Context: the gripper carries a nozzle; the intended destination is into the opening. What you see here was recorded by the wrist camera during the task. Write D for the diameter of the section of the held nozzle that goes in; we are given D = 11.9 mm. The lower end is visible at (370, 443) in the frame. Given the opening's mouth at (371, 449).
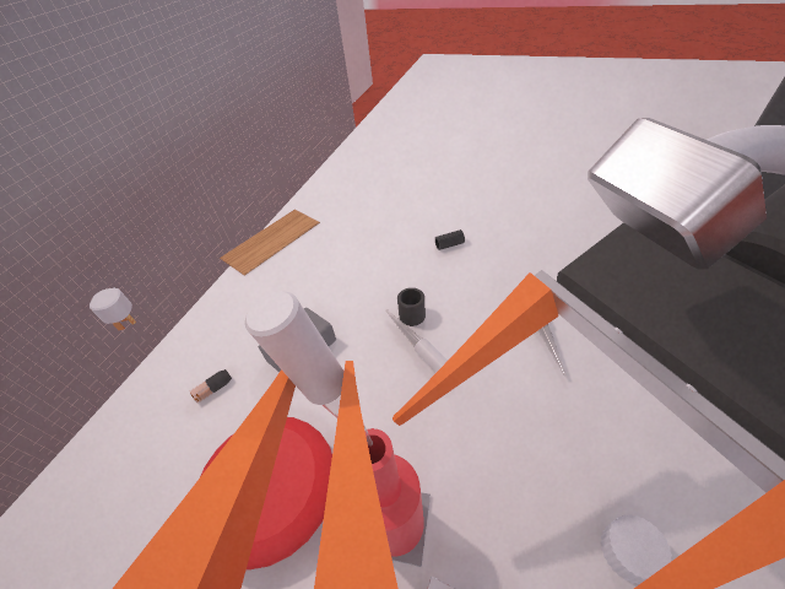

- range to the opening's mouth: 19.0 cm
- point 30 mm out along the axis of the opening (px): (361, 419)
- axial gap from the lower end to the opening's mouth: 3.2 mm
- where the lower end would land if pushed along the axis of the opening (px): (371, 446)
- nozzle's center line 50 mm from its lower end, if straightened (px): (352, 386)
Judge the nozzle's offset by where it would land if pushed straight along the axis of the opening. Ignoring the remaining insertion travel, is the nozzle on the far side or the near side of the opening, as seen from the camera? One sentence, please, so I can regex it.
It is on the far side.
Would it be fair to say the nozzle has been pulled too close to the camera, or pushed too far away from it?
pushed
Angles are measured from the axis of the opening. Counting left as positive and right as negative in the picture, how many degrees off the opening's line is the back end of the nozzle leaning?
8.6°
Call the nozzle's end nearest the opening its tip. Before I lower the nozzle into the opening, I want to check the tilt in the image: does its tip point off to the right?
Yes
